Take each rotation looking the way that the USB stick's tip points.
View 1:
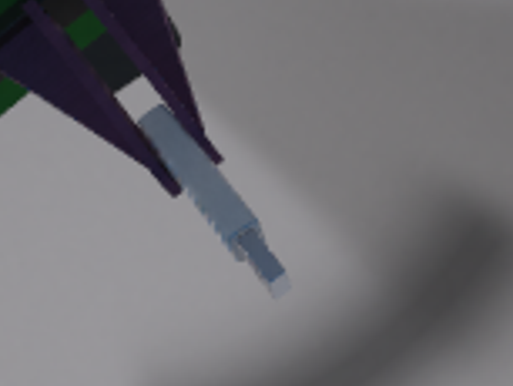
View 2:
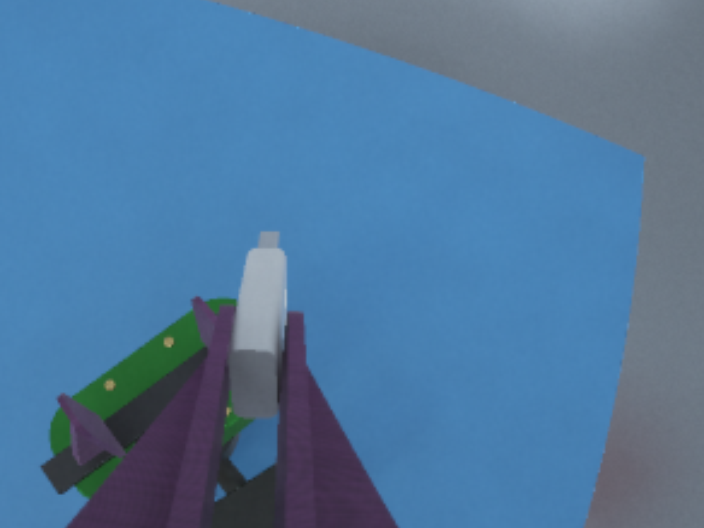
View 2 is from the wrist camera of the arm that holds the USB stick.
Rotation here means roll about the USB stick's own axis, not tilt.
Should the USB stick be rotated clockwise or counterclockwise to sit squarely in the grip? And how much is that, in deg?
6.9° clockwise
